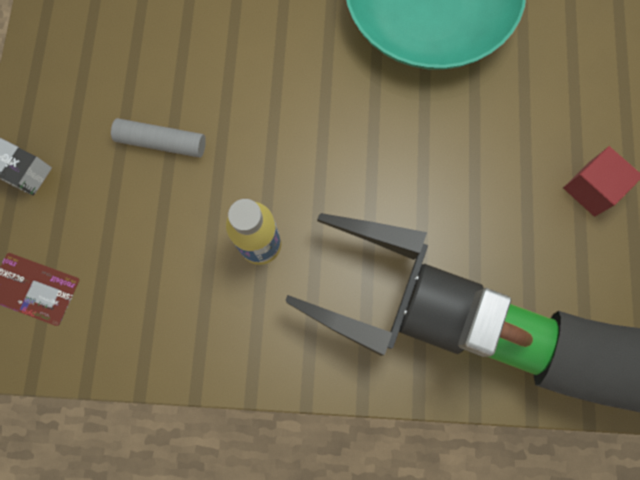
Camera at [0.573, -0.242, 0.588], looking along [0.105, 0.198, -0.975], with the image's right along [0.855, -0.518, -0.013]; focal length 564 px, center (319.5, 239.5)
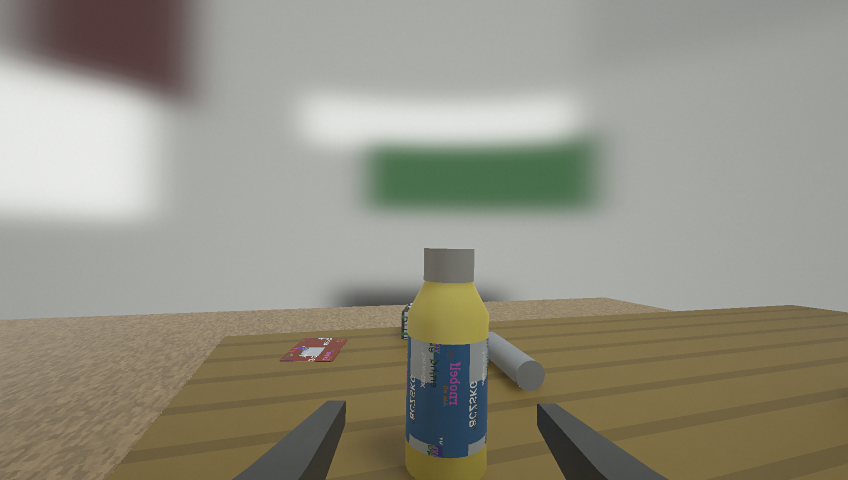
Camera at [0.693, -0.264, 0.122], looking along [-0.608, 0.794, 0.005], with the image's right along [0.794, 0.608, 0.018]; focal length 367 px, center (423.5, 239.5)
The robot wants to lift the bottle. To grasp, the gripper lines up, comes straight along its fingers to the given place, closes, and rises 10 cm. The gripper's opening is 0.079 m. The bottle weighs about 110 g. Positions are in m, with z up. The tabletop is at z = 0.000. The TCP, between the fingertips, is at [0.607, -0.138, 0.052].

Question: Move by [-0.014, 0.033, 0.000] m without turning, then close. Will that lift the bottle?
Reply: No

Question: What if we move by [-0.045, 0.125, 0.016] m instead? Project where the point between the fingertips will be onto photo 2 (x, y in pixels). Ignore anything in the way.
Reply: [486, 314]

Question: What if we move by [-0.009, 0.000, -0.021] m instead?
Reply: [423, 456]

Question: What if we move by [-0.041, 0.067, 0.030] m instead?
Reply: [449, 306]

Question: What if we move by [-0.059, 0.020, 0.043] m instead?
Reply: [377, 290]

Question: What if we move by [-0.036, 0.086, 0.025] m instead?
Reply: [471, 312]

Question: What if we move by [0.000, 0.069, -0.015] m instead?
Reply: [511, 394]

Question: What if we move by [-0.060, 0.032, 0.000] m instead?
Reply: [387, 362]
